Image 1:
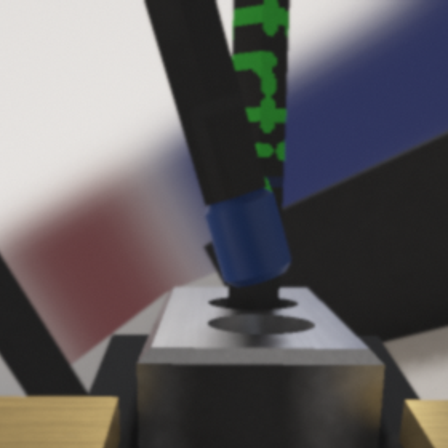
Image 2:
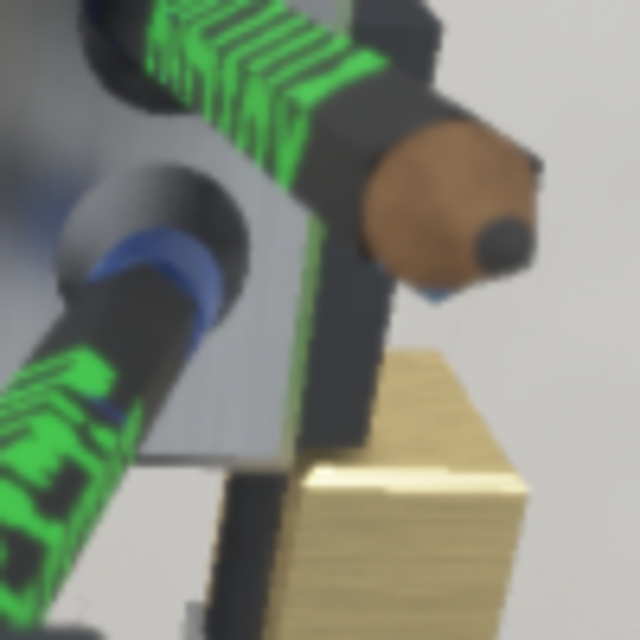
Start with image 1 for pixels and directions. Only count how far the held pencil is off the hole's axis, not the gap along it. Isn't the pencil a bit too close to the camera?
Yes
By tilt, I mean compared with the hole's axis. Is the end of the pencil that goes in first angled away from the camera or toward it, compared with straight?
away
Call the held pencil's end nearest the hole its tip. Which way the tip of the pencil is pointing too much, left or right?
It points too much to the right.
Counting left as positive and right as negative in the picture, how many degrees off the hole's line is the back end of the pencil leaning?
17°
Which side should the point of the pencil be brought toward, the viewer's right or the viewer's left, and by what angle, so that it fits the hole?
The viewer's left, 17°
